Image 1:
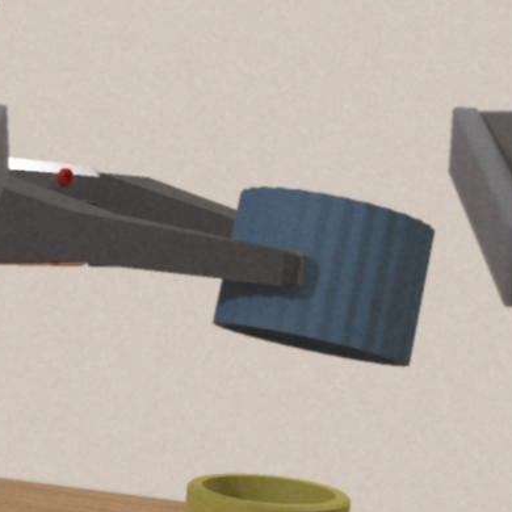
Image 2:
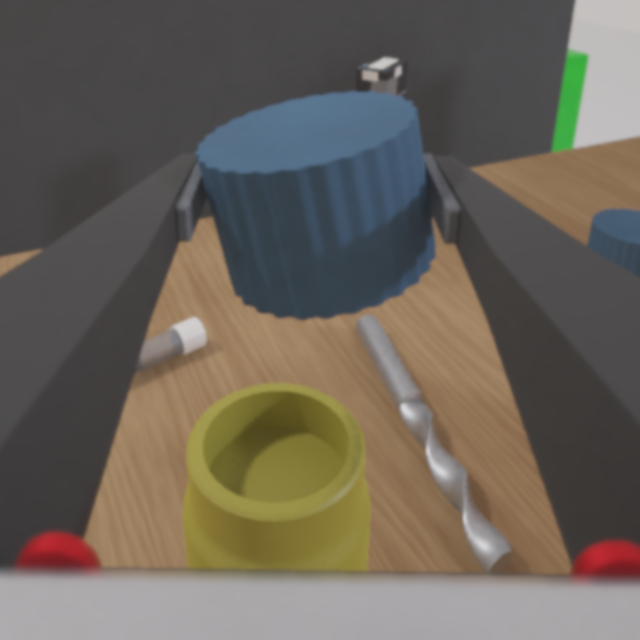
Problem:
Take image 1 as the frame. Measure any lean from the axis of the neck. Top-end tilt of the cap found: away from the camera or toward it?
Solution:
The top end is tilted 9° away from the camera.

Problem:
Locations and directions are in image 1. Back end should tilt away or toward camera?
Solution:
toward

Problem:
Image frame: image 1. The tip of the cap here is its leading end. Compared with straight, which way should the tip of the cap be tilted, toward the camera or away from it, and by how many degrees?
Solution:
Away from the camera, 9°

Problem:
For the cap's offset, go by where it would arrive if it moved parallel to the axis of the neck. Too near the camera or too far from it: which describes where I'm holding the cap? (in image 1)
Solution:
Too near the camera.

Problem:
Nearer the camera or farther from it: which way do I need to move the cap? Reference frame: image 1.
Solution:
Farther from it.

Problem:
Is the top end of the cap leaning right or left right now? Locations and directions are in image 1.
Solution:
Right

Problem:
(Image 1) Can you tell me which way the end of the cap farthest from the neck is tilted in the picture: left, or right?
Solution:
Right

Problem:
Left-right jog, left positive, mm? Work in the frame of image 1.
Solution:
6.5 mm

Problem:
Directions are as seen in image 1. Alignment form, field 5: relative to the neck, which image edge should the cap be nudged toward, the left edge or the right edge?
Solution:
Left edge
